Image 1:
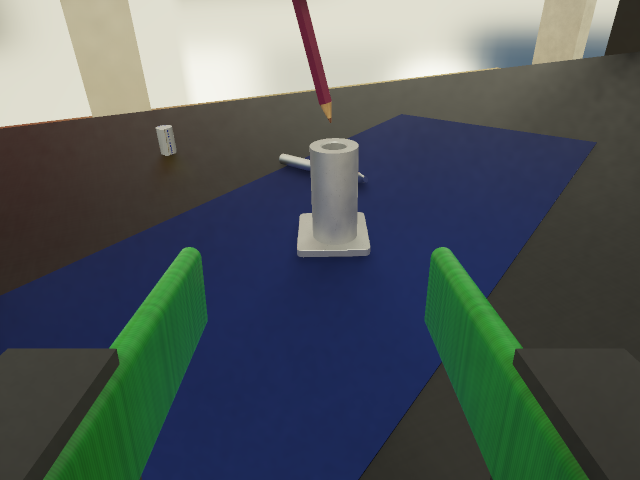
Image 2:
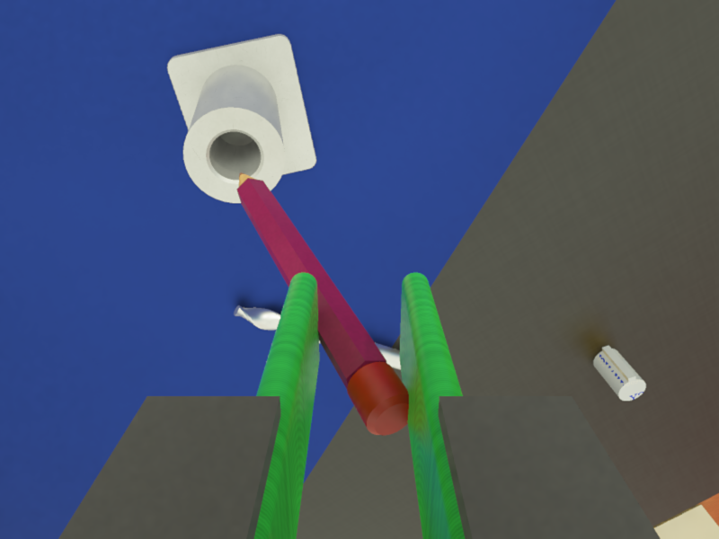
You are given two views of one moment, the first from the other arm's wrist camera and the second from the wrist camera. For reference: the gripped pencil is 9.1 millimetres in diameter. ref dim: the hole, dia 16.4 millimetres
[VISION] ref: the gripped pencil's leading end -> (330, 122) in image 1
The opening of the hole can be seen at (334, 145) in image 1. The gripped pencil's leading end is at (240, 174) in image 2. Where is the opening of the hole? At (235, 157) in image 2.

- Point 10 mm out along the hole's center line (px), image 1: (333, 130)
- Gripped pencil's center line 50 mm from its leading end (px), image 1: (309, 39)
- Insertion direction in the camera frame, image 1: [0.03, 0.86, 0.50]
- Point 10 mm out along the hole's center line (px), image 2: (234, 168)
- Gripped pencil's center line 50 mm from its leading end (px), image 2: (294, 260)
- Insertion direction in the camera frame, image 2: [-0.17, -0.52, 0.84]
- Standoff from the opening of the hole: 14.7 mm
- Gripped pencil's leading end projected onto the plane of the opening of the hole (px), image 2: (241, 157)
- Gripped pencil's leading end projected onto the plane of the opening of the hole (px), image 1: (331, 145)
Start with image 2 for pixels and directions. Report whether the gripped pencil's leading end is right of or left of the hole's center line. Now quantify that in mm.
Right, 2.0 mm
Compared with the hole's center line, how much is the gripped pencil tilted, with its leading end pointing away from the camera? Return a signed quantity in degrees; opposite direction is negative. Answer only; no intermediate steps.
-1
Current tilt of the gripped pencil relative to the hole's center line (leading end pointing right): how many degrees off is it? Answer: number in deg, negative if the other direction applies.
-15
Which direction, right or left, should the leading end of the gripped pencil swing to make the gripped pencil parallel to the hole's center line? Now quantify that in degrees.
Right, 15°
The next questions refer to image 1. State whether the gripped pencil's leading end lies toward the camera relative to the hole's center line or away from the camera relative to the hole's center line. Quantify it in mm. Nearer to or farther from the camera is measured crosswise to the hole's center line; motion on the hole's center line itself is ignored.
Away, 0.4 mm
